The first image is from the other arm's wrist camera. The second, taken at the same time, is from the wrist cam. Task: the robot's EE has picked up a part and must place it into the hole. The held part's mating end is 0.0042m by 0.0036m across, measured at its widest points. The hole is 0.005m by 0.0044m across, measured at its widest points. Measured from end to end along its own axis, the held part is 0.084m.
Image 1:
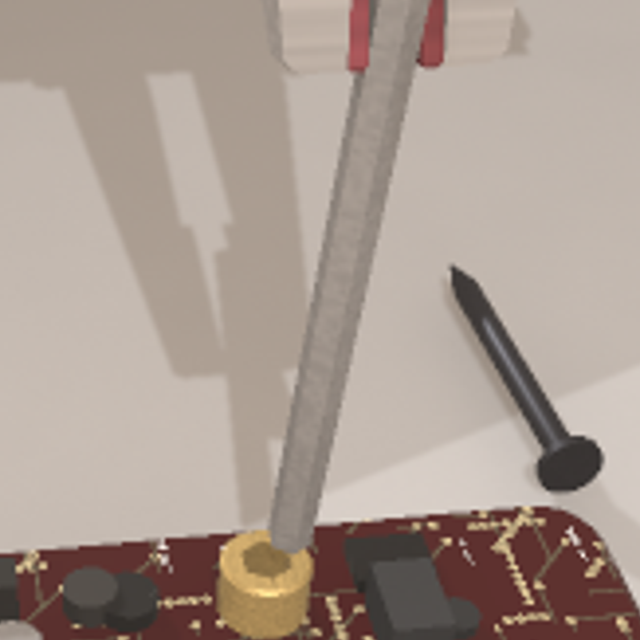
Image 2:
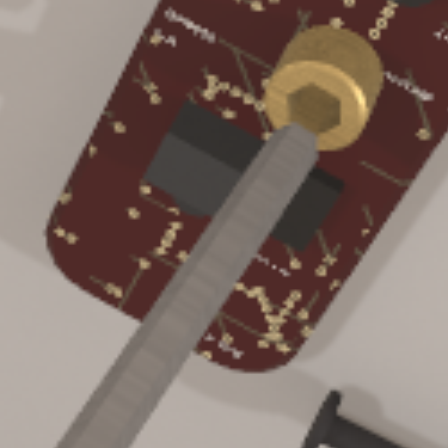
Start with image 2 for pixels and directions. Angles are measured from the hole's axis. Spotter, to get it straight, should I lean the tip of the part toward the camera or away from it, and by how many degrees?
Away from the camera, 2°
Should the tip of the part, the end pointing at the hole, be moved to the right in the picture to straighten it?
No
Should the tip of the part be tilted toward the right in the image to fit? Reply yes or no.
no
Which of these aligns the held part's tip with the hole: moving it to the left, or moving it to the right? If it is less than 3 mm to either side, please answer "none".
none
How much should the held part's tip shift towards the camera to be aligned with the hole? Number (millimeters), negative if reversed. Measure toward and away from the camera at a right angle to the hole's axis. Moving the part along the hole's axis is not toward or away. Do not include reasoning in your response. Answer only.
1.9
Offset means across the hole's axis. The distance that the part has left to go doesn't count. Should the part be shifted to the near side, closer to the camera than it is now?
Yes
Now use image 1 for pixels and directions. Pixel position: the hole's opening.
(266, 559)
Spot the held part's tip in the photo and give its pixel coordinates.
(288, 539)
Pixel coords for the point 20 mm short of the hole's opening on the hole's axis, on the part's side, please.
(282, 393)
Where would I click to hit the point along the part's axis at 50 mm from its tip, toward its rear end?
(382, 83)
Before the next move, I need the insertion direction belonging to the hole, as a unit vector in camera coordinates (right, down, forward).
[-0.03, 0.78, 0.62]
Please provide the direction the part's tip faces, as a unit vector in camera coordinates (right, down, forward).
[-0.08, 0.73, 0.68]
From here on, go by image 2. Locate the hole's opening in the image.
(313, 109)
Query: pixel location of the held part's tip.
(297, 142)
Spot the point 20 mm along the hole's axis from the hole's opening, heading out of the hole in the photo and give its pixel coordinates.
(245, 252)
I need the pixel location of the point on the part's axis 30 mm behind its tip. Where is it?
(148, 364)
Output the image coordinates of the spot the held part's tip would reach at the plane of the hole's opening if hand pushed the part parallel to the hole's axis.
(304, 126)
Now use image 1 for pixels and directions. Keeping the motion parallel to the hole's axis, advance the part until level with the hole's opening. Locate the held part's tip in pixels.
(286, 557)
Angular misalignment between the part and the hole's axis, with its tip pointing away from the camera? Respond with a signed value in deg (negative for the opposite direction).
4
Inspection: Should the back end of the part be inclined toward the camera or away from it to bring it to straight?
The back end should be inclined 4° away from the camera.
